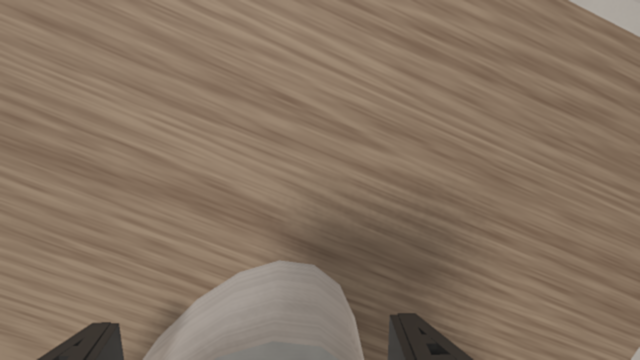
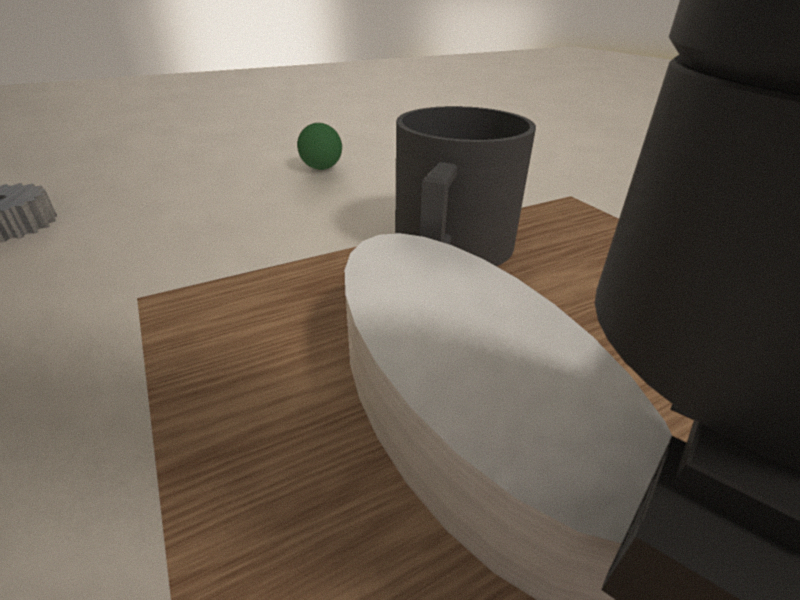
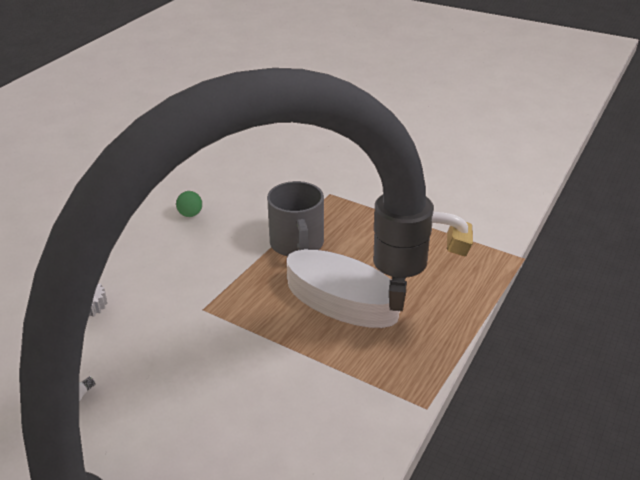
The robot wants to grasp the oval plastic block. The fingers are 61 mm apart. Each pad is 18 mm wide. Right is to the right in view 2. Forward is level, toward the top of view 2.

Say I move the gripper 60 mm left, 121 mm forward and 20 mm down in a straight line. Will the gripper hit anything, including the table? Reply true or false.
true
